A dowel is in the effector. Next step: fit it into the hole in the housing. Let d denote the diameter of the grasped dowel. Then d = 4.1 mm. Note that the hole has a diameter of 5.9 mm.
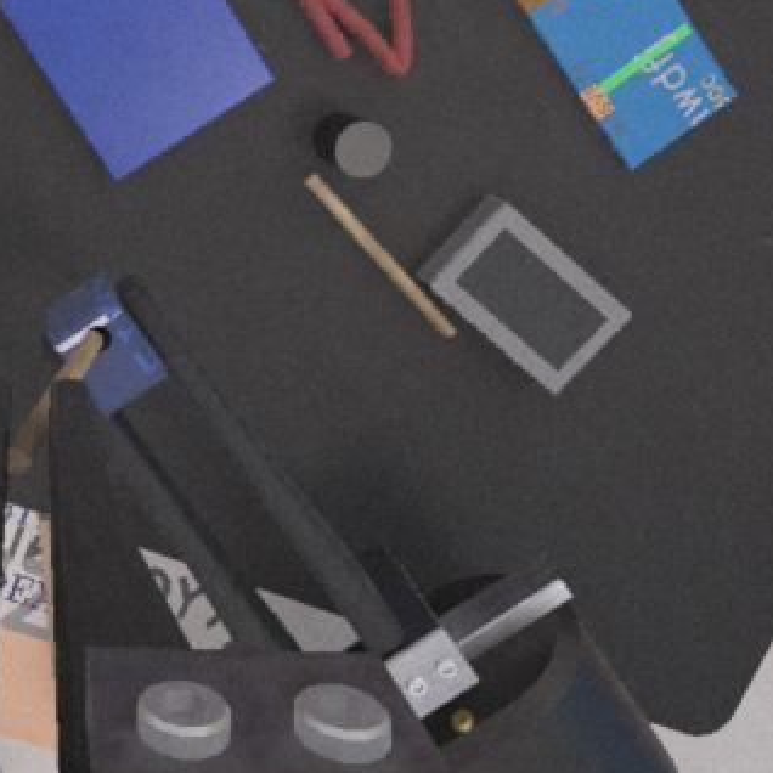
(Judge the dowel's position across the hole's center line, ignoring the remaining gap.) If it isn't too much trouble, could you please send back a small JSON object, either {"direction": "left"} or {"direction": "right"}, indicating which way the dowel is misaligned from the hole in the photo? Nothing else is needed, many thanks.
{"direction": "left"}
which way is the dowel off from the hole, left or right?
left
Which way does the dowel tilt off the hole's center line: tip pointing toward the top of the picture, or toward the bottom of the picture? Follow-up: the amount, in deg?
1 deg up
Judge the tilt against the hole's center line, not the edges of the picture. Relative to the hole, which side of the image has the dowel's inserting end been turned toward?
Right
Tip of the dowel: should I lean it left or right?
Left.
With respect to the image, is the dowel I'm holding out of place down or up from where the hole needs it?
up
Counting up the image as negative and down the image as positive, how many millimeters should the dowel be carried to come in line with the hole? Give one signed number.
+1.4 mm
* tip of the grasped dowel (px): (92, 340)
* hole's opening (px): (98, 338)
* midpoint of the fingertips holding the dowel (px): (29, 425)
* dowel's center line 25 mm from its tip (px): (69, 377)
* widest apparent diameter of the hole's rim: 27 px
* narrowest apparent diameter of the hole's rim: 27 px
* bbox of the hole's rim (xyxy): [84, 325, 111, 352]
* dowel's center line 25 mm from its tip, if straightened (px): (97, 376)
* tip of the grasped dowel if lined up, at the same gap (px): (99, 347)
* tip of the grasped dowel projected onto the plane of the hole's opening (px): (91, 332)
